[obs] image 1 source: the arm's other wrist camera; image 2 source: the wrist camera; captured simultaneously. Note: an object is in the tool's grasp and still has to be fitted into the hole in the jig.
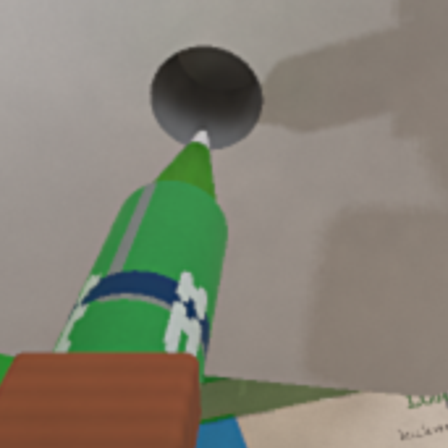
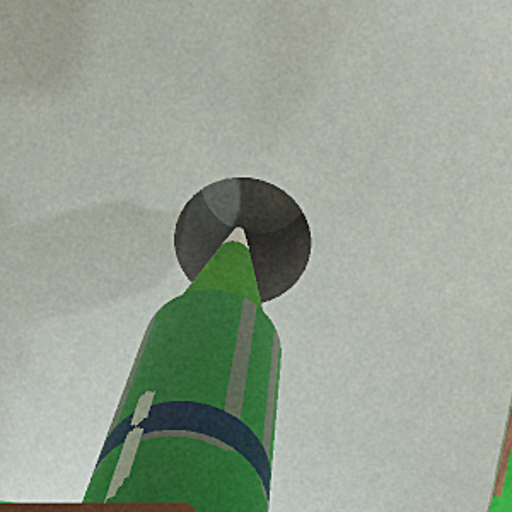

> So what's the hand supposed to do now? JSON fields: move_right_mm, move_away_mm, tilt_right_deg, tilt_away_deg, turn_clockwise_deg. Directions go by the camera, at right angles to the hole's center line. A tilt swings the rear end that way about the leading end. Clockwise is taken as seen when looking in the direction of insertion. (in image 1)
{"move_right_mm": -1.2, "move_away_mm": -4.0, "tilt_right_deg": 1, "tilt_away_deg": 2, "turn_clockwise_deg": 0}
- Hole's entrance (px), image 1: [206, 99]
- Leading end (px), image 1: [202, 134]
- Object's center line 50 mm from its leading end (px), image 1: [149, 301]
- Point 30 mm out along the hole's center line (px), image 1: [182, 175]
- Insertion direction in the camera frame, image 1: [0.00, -0.35, 0.94]
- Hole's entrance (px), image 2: [242, 242]
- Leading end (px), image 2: [238, 232]
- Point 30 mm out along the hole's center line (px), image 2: [222, 332]
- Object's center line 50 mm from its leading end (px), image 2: [192, 439]
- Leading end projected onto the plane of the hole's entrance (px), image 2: [242, 217]
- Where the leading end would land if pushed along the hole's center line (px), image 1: [207, 119]

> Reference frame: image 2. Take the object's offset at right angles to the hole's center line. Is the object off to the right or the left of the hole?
It's off to the left.

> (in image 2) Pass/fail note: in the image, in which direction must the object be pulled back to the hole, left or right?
Right

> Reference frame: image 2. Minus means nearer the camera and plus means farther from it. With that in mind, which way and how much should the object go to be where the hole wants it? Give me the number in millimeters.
+4.1 mm
